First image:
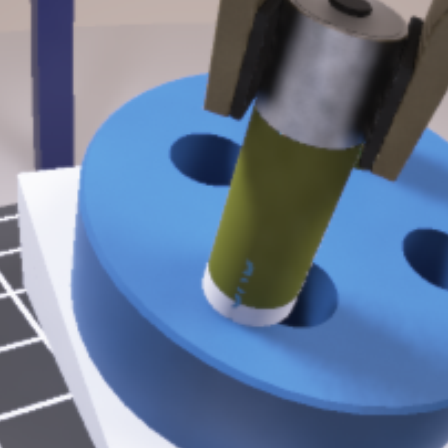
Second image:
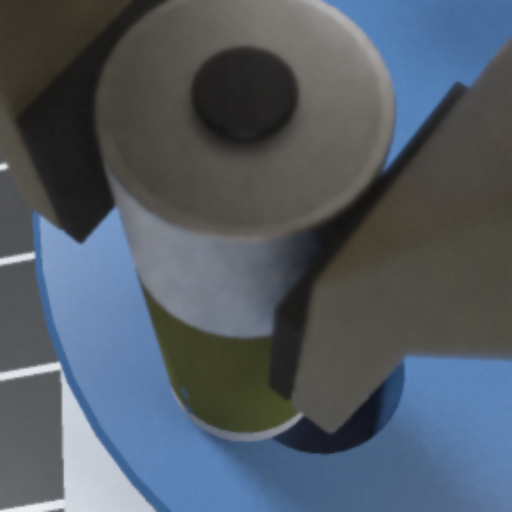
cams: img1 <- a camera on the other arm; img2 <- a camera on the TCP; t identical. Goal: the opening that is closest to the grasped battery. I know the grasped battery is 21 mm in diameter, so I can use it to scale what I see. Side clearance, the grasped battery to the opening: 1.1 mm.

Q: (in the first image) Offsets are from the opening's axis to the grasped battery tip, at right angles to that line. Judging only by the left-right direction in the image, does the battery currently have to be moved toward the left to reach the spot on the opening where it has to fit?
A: No
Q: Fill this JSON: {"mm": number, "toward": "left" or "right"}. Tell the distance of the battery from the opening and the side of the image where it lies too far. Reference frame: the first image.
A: {"mm": 8.6, "toward": "left"}
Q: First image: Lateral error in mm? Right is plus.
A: -8.6 mm
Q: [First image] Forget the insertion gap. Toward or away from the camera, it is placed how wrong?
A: Too much toward the camera
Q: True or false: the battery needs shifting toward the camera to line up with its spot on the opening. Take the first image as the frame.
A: False
